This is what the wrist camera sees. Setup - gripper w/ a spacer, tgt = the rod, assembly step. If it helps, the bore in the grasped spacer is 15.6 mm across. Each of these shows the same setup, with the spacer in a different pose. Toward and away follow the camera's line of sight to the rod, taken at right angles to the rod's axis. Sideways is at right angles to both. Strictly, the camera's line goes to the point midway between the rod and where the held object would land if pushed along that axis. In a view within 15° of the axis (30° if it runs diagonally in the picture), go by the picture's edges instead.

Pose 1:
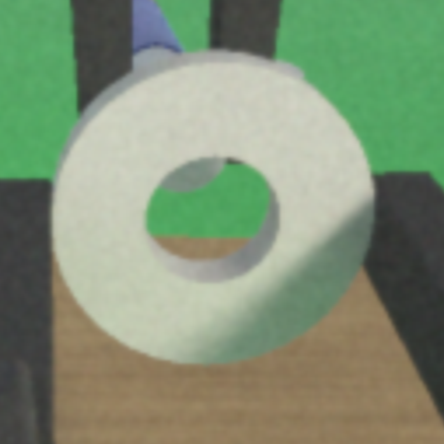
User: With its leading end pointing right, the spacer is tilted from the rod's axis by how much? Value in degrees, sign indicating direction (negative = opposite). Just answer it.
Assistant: 0

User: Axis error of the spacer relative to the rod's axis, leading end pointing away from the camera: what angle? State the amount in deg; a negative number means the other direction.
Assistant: 0

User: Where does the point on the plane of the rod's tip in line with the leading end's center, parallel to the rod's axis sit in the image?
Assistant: (182, 149)

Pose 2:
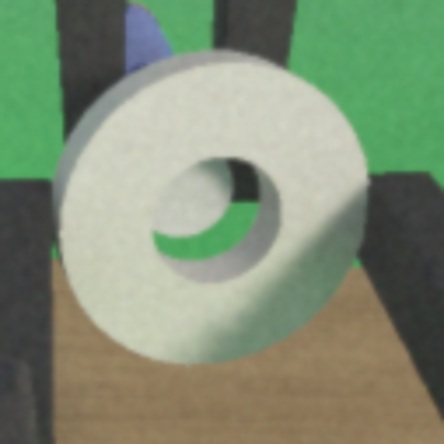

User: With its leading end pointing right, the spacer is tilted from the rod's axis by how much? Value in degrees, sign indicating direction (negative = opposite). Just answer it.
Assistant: -9

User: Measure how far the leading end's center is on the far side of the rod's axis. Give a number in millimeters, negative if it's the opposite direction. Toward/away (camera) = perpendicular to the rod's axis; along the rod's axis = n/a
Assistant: 1.2

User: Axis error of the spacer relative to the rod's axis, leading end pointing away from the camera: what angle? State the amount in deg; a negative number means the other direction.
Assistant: -4

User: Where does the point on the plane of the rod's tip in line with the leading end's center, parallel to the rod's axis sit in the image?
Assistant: (195, 192)
